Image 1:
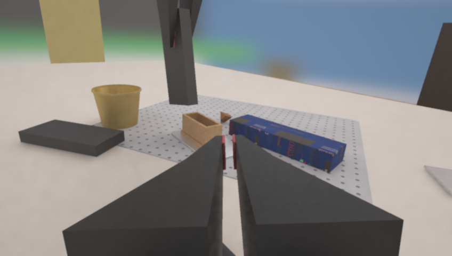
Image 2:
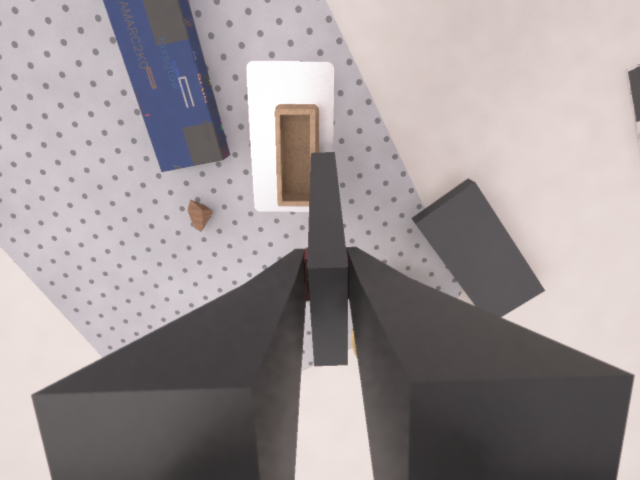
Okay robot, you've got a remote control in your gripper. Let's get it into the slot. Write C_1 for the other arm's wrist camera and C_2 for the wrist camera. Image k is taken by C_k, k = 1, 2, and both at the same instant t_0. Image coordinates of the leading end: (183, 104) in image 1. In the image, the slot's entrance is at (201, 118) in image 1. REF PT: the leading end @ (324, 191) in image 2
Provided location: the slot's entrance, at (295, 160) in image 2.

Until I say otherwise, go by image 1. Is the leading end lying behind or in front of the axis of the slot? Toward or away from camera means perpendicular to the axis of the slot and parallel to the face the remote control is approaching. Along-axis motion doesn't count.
Behind
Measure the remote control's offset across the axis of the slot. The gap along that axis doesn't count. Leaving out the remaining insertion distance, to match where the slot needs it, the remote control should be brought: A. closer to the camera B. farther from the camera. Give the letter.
A
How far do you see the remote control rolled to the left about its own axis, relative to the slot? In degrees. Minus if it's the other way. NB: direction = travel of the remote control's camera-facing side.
-3
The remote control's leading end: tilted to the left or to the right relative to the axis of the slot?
Right
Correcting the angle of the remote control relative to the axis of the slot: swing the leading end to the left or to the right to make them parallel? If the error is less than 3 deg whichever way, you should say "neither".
Left
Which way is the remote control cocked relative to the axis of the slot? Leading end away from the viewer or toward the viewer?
Toward
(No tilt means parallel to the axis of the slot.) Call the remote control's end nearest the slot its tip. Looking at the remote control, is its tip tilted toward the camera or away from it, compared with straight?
toward
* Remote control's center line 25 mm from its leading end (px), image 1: (180, 81)
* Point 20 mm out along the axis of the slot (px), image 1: (201, 101)
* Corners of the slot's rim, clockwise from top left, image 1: (185, 114), (196, 112), (219, 124), (206, 126)
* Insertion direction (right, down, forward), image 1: [-0.06, 0.94, 0.35]
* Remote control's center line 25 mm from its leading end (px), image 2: (325, 214)
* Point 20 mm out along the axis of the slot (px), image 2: (293, 166)
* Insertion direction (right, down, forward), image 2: [-0.01, -0.35, 0.94]
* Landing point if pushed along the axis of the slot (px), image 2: (323, 185)
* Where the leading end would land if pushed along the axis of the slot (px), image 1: (183, 117)
